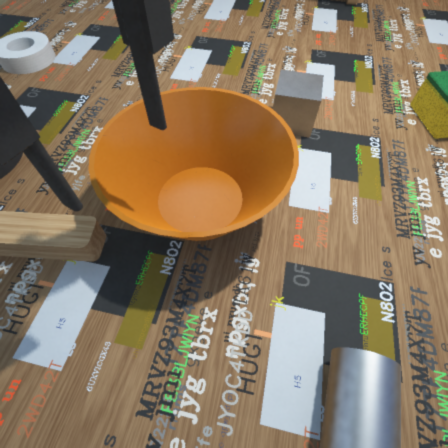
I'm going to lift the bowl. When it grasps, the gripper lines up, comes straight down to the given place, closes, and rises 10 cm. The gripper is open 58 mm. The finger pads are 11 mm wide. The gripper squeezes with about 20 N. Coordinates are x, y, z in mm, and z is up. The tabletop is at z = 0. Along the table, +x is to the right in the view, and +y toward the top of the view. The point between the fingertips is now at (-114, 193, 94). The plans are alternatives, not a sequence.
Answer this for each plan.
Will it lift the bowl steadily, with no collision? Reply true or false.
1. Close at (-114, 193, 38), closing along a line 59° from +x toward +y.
false
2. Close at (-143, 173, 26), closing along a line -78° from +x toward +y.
false
